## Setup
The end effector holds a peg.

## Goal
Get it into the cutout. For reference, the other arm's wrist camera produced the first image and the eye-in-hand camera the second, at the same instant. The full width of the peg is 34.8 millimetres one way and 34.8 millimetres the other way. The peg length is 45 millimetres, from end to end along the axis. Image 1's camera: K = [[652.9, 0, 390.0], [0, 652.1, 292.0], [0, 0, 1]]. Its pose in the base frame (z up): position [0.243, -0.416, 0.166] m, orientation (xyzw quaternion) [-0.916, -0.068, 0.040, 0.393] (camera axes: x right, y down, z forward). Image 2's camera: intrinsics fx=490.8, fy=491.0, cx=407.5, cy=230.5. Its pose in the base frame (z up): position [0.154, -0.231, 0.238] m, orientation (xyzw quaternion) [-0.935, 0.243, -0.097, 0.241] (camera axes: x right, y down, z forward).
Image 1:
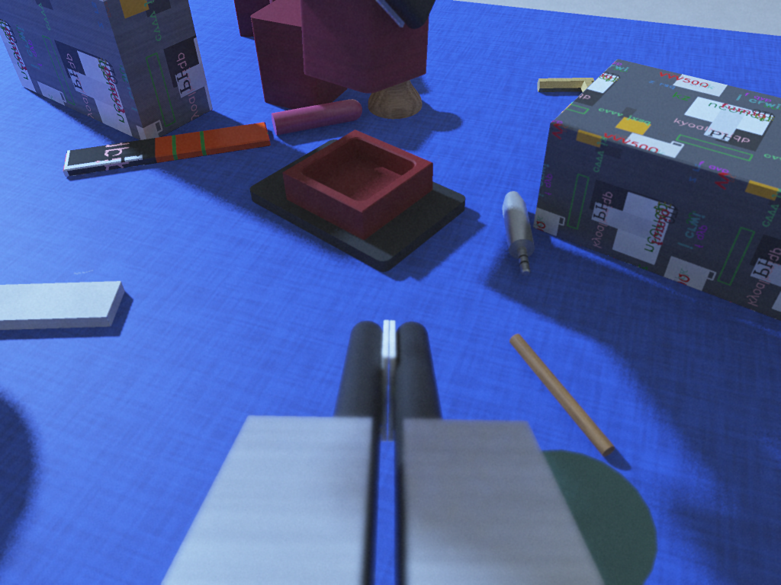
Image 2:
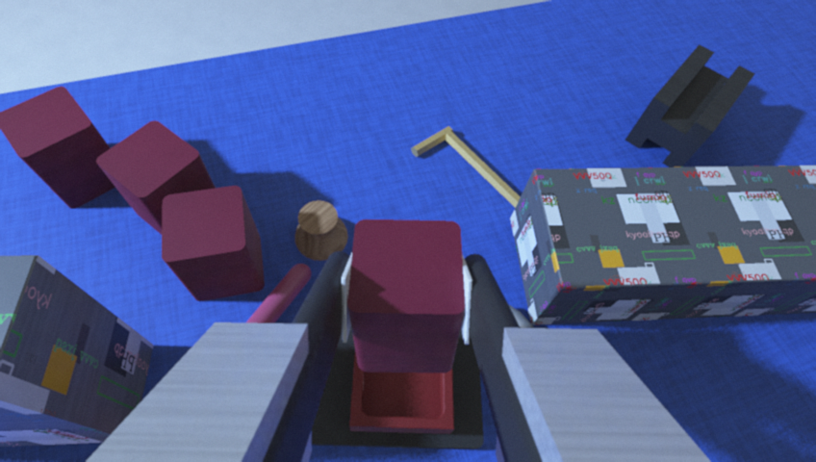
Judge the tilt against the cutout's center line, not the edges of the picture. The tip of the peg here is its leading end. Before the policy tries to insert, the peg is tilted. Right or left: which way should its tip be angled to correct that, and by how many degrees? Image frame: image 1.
Right, 3 degrees

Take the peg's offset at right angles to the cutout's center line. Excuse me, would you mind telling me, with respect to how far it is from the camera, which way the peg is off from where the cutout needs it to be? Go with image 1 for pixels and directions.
Too far from the camera

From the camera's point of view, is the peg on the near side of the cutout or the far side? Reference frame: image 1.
The far side.

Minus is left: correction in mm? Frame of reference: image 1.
-5 mm

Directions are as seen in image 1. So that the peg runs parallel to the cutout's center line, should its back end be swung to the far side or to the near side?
near side

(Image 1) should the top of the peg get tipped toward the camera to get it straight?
yes
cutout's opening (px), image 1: (358, 166)
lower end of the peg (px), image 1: (365, 72)
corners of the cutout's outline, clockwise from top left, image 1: (297, 170), (355, 136), (418, 163), (361, 202)
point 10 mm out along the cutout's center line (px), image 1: (356, 145)
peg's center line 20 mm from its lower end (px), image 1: (365, 17)
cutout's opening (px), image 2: (403, 374)
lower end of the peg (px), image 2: (405, 328)
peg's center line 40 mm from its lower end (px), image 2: (406, 272)
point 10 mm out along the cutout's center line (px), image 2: (404, 368)
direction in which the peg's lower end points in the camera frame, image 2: [-0.01, 0.61, 0.79]
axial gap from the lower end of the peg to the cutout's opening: 37 mm
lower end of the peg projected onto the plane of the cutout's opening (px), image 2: (400, 355)
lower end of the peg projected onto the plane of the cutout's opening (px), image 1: (369, 157)

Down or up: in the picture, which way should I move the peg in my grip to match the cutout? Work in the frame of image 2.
down
